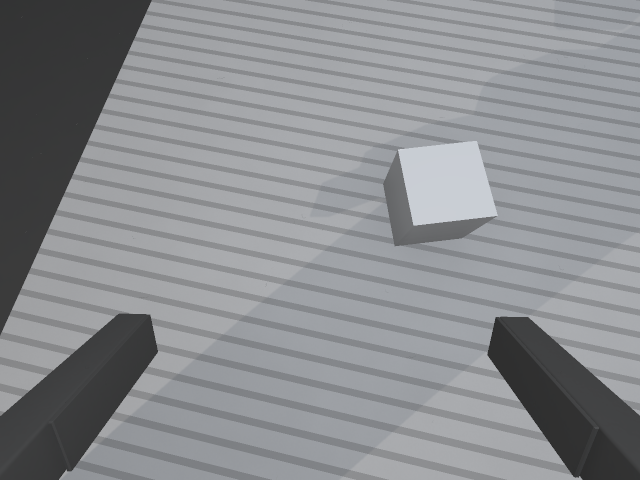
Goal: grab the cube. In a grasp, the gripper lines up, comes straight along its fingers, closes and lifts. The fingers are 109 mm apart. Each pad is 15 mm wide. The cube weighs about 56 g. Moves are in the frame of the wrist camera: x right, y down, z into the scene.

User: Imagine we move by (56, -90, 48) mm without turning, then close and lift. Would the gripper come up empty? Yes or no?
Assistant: Yes

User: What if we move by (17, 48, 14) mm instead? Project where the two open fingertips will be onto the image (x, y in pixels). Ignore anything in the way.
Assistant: (219, 452) and (515, 455)

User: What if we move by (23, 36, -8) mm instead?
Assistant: (217, 460) and (581, 465)
